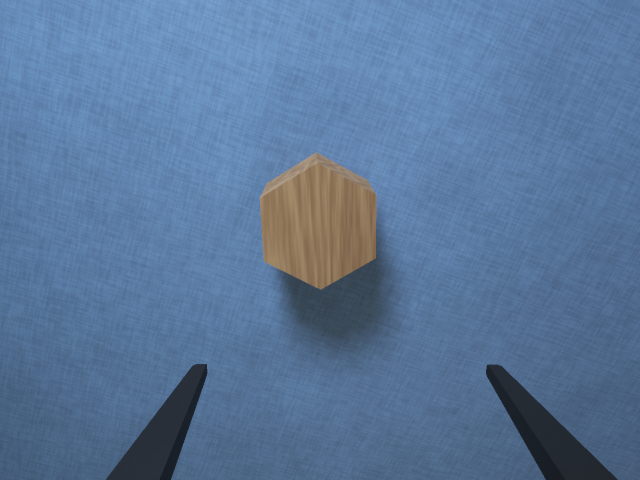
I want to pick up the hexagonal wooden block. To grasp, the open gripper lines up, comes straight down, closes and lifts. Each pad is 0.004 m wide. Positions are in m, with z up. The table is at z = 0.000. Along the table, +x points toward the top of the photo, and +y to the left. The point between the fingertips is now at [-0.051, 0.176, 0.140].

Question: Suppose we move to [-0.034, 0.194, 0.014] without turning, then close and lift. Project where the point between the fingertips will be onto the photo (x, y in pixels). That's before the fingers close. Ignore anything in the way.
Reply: [300, 217]

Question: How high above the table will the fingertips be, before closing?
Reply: 0.014 m

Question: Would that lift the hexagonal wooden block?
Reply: Yes

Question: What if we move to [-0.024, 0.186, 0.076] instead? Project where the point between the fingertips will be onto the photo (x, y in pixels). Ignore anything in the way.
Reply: [314, 233]
